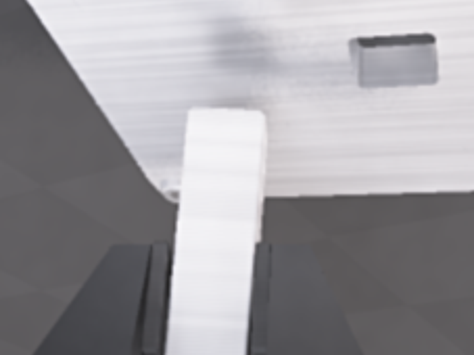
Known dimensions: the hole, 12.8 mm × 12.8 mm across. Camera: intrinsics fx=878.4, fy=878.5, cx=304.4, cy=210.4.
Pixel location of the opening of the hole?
(394, 62)
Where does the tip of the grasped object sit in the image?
(229, 119)
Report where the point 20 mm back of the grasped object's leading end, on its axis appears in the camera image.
(218, 248)
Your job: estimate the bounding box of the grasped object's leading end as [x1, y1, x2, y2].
[193, 106, 263, 131]
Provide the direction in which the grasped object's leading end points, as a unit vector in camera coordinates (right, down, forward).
[0.06, -0.97, 0.22]
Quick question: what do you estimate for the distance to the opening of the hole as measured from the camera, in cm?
13.4 cm
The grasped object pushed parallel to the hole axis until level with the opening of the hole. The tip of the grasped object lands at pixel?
(234, 79)
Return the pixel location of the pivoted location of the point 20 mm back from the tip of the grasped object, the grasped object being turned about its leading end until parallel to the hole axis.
(215, 237)
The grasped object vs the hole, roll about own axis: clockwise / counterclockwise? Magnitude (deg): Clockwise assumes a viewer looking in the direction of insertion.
11 degrees clockwise
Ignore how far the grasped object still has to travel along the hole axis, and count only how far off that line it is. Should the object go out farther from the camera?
No
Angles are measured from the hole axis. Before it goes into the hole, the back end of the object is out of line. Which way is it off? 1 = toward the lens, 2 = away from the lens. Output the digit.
2
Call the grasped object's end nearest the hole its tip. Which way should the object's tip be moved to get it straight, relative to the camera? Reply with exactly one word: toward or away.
away
